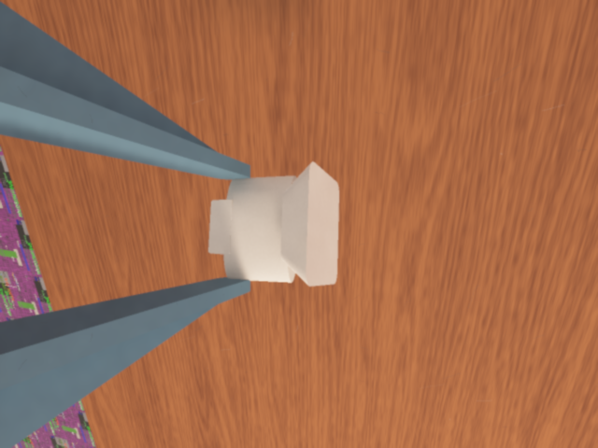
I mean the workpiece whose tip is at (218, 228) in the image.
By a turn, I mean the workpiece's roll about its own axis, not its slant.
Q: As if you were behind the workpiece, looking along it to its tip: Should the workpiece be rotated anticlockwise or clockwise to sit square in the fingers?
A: anticlockwise
